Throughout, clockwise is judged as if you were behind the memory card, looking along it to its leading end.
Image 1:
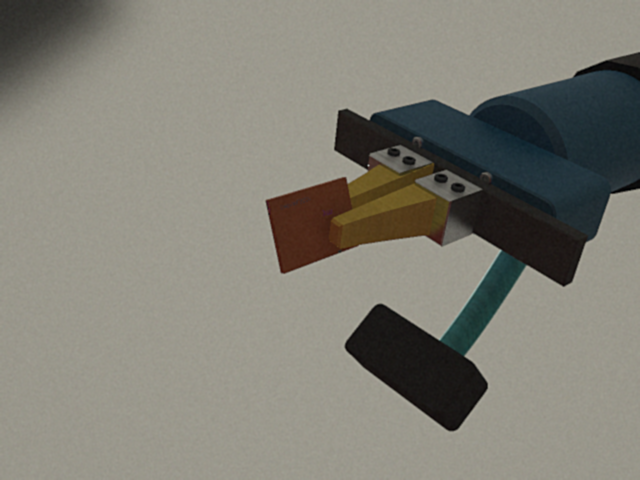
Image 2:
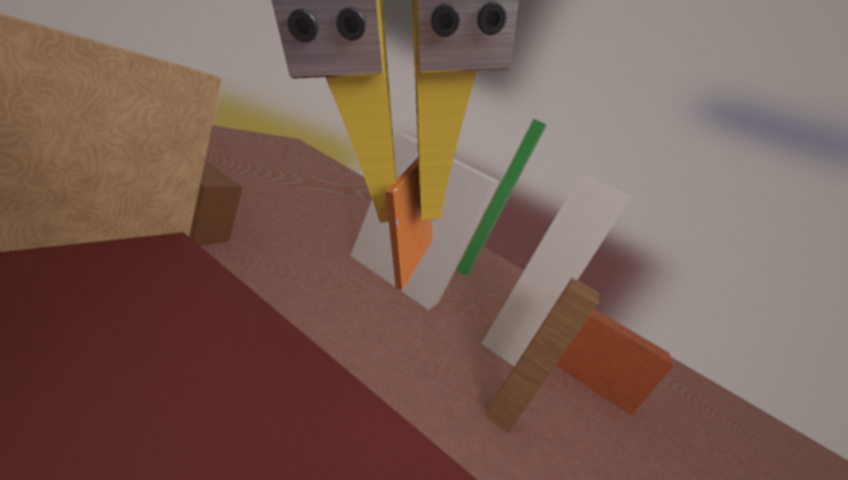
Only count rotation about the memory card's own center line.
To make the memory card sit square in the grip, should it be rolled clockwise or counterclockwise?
Counterclockwise
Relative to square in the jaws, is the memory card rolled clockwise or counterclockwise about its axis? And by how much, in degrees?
26° clockwise
